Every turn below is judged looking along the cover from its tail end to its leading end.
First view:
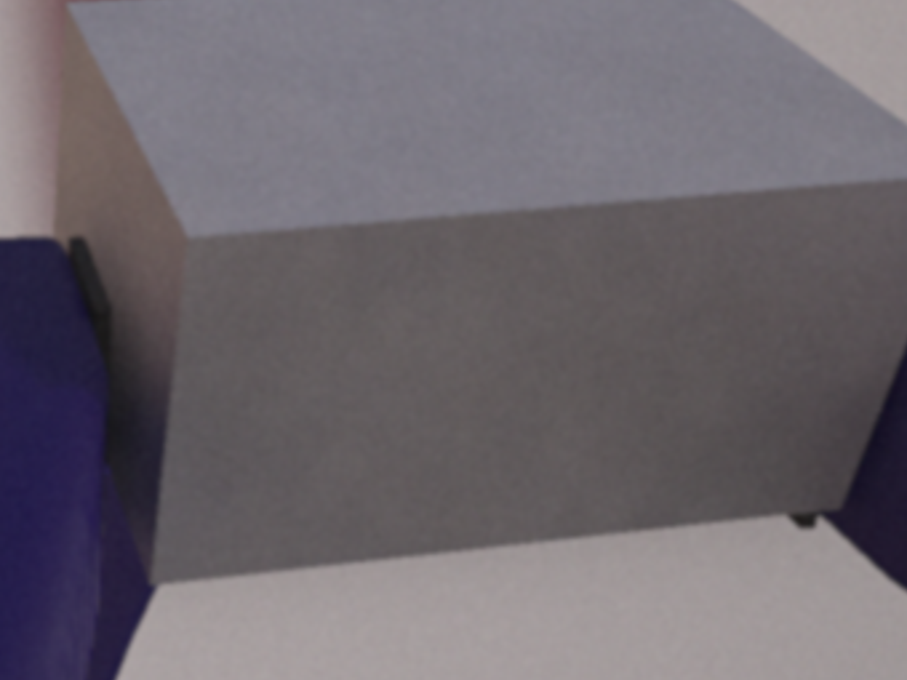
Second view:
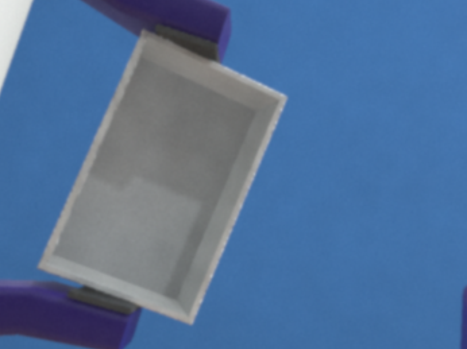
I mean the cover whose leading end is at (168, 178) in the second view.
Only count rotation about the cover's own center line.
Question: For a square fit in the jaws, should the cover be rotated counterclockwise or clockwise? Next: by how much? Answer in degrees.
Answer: 5.2° clockwise

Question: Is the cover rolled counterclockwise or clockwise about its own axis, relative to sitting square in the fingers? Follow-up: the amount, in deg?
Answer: 5.2° counterclockwise
